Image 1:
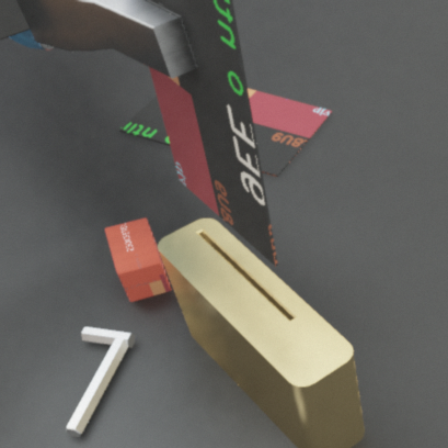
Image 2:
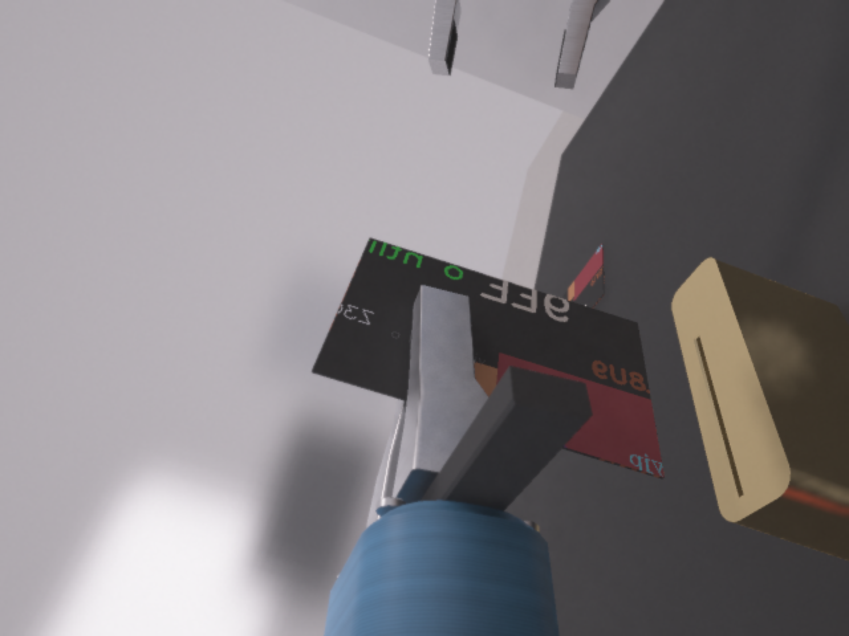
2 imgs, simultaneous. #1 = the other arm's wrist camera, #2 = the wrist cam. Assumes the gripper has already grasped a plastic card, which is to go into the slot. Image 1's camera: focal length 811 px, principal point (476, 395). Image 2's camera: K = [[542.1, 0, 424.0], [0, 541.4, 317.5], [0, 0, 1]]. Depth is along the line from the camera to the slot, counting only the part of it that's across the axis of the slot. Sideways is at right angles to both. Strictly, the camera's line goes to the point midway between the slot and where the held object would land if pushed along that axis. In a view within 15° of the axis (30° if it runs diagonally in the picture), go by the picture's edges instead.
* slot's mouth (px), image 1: (244, 273)
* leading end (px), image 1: (226, 221)
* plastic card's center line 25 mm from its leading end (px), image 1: (211, 154)
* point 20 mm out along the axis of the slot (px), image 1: (231, 227)
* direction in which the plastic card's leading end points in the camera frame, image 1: [-0.06, 0.62, 0.78]
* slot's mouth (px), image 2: (714, 405)
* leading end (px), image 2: (649, 390)
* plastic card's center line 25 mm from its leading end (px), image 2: (562, 363)
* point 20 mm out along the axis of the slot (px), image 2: (649, 382)
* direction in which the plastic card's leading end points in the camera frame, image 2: [0.95, 0.30, 0.05]
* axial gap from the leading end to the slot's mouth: 20.5 mm
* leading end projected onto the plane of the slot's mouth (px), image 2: (716, 414)
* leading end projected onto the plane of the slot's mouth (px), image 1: (240, 268)
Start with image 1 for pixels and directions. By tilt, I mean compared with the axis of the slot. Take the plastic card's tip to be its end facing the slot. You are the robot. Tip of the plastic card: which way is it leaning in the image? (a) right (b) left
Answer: b
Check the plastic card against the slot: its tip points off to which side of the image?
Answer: Left
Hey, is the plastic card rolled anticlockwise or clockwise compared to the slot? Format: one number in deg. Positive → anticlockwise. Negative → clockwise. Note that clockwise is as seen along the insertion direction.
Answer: 1
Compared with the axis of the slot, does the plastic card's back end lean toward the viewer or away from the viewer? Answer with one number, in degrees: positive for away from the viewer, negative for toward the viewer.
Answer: 1
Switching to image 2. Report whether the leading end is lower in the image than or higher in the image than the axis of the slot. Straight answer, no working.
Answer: lower
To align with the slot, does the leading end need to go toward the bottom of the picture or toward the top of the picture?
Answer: up
